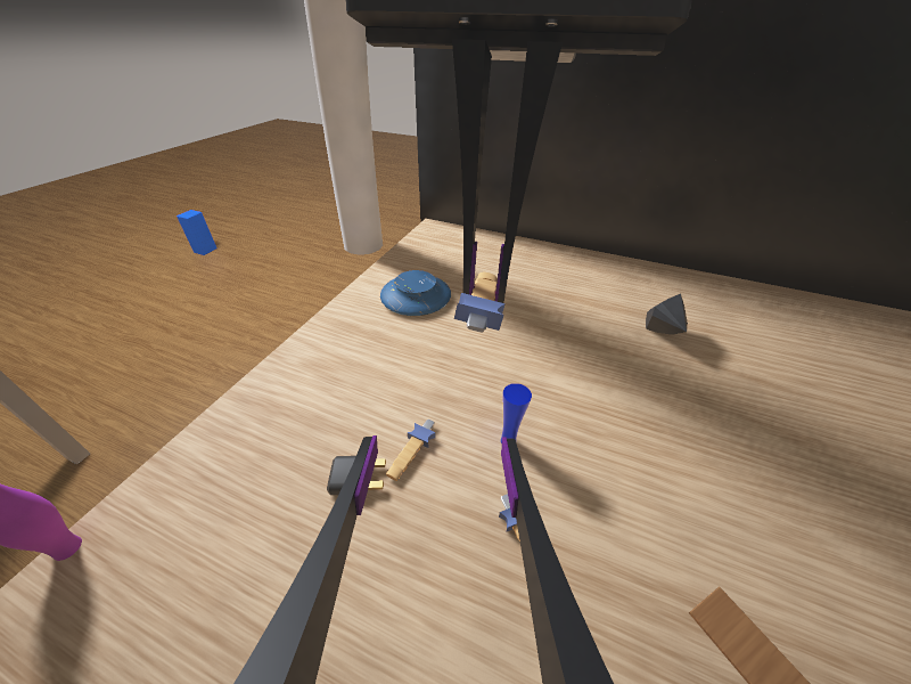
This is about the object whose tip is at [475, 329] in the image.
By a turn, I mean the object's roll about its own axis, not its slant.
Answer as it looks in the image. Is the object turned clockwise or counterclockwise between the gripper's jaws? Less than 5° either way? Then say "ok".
clockwise
